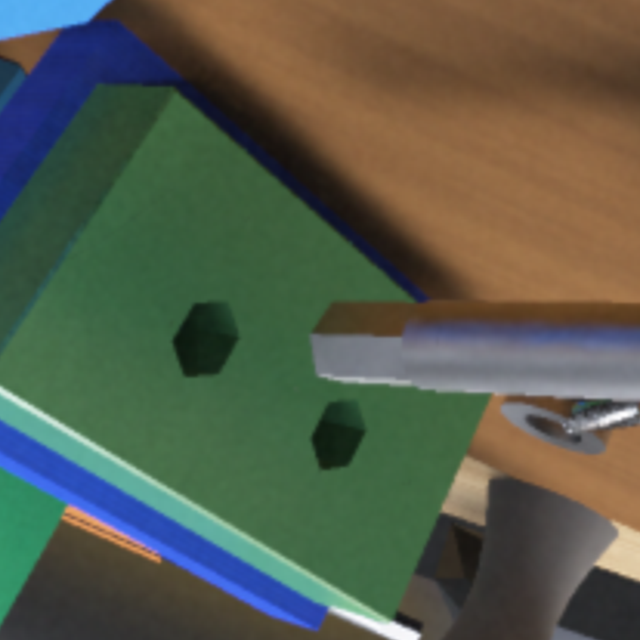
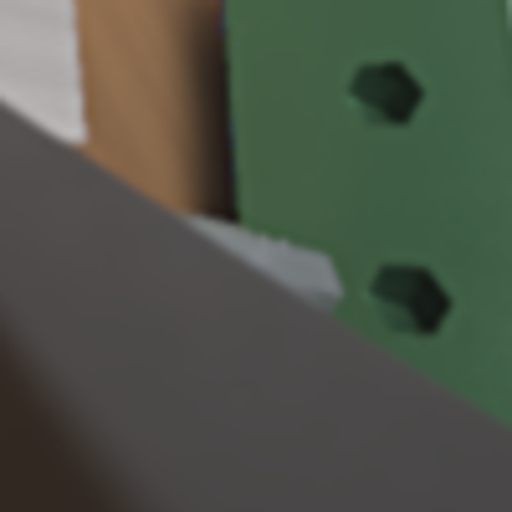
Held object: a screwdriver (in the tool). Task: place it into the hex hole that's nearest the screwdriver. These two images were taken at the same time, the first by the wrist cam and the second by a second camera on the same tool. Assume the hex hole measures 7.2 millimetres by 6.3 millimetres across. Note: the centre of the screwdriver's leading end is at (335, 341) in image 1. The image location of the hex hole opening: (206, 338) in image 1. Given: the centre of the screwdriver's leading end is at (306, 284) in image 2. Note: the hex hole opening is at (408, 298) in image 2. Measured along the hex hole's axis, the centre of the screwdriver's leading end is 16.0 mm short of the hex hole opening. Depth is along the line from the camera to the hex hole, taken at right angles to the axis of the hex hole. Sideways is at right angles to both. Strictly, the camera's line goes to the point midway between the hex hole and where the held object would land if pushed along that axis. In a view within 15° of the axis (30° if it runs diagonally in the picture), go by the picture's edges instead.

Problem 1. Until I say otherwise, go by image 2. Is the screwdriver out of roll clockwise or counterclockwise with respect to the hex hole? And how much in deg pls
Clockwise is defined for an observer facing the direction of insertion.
13 degrees clockwise

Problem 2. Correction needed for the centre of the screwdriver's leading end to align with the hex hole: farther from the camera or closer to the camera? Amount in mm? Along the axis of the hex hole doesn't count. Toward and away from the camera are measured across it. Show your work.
Image 2: tip at (306, 284), hex hole at (408, 298)
Image 1: tip at (335, 341), hex hole at (206, 338)
Let g be the gap along the axis, d the offset away from image 2's camera, and s the offset downward in image 2
s ≈ 1.5 mm
In image 2 it looks 7.1 mm out along the axis: 0.39 g + 0.92 d - 0.01 s = 7.1
In image 1 it looks 9.7 mm out along the axis: 0.64 g + 0.41 d - 0.65 s = 9.7
Solving: g = 16.1 mm, d = 0.9 mm
Final answer: 0.9 mm closer

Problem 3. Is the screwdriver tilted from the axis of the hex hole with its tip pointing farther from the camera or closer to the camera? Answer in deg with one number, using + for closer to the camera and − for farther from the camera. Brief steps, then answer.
If it were straight, the screwdriver would be seen about 26° from end-on
It's seen about 31° from end-on
Its rear end leans 31 - 26 = 5° farther from the camera, so its tip points closer to the camera
Final answer: 5

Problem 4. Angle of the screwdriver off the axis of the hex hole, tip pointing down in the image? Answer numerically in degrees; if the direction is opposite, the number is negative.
-2
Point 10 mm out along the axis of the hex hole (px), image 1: (285, 353)
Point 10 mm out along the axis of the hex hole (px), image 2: (354, 281)
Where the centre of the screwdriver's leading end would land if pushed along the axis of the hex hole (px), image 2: (394, 310)
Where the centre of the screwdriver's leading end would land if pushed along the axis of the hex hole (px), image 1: (205, 319)

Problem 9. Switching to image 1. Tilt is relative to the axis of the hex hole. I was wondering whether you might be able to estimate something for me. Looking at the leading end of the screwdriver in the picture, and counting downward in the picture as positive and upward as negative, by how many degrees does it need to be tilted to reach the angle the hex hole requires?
-6°

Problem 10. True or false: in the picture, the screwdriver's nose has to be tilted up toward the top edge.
True
